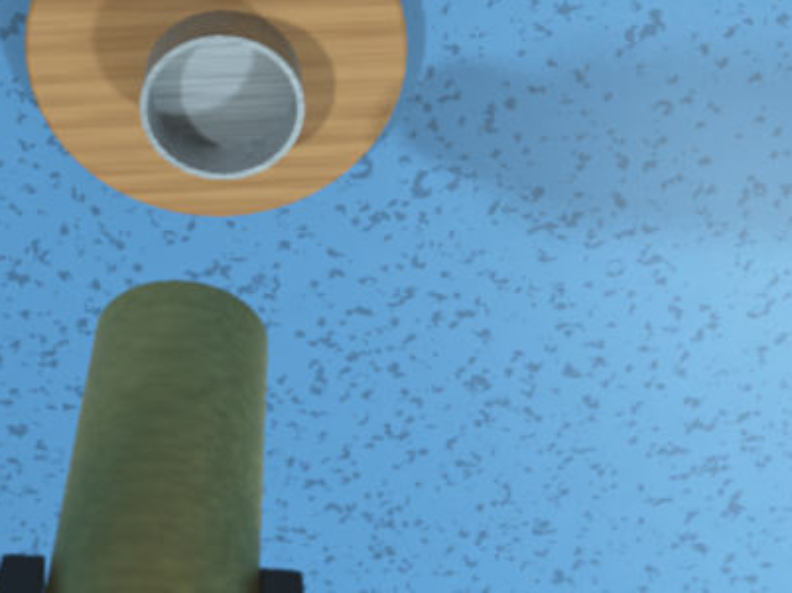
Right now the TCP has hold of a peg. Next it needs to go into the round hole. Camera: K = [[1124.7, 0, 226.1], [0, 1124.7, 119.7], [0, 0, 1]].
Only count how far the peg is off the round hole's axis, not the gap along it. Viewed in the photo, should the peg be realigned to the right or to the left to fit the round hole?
Right
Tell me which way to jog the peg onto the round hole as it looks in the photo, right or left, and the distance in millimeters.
Right, 4 millimeters
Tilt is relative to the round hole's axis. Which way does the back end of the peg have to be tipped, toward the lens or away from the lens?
Toward the lens
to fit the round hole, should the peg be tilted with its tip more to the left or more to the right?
left
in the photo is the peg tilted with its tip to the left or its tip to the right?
right
